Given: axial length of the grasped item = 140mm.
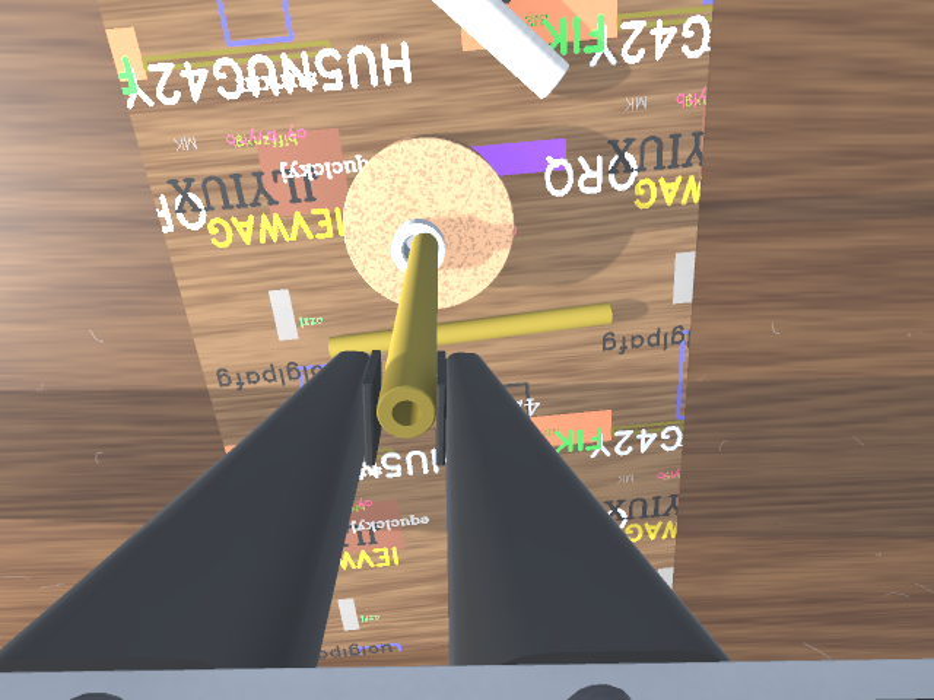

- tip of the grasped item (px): [424, 245]
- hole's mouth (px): [418, 250]
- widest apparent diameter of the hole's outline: 30 px
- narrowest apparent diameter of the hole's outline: 29 px
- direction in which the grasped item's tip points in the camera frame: [-0.04, -0.38, 0.92]
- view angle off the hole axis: 13.1°
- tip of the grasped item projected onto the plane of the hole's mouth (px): [424, 245]

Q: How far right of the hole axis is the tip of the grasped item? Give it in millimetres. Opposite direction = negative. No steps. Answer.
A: 2.8

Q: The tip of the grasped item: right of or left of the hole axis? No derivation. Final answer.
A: right

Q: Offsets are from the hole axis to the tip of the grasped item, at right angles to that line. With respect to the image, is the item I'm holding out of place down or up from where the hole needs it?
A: up

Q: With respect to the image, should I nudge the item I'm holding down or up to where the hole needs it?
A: down
